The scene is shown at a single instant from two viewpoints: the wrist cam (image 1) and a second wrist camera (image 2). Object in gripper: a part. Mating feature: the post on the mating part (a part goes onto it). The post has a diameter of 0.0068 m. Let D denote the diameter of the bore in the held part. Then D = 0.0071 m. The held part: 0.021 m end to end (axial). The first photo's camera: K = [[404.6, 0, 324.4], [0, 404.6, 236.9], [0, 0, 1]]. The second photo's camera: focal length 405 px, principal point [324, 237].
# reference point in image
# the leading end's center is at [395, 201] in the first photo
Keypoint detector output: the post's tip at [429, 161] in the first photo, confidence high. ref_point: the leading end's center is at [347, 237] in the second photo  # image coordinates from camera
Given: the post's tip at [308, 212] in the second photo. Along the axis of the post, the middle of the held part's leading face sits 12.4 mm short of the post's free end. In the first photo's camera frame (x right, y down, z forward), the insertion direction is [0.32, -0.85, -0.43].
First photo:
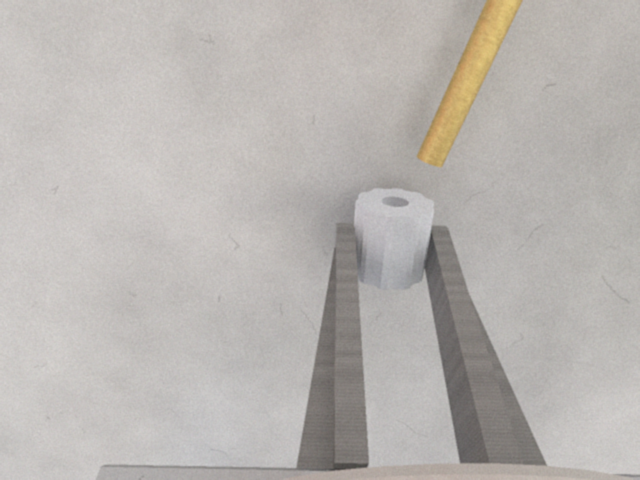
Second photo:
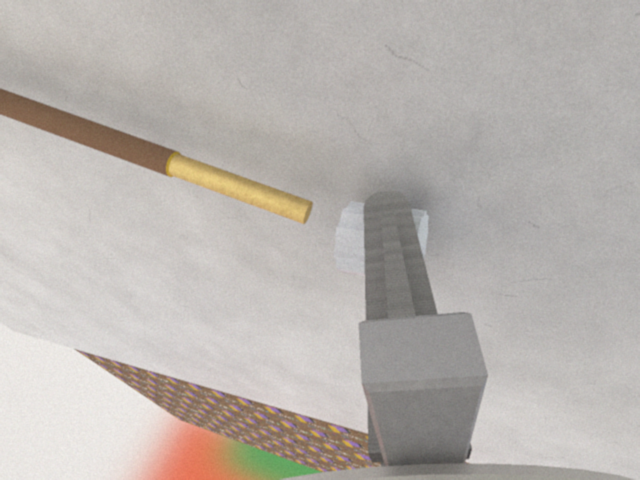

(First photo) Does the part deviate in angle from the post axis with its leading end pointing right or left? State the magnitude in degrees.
left, 16 degrees

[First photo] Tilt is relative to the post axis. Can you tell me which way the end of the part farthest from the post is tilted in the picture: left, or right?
Right

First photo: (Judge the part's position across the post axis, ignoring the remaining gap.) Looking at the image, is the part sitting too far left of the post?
Yes

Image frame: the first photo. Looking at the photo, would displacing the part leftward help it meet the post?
No

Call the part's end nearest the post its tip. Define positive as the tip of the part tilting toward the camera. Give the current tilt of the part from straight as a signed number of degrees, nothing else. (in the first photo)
6

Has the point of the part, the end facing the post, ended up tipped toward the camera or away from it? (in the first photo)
Toward the camera

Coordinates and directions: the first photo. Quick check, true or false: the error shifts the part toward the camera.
True
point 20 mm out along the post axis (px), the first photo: [397, 230]
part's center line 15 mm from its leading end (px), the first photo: [389, 252]
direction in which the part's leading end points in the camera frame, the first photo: [0.03, -0.89, -0.46]
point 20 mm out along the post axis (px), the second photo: [375, 237]
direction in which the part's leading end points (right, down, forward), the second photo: [-0.92, -0.15, 0.37]
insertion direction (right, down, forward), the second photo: [-0.93, -0.34, 0.14]
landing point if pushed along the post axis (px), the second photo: [306, 222]
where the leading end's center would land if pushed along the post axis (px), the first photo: [415, 156]
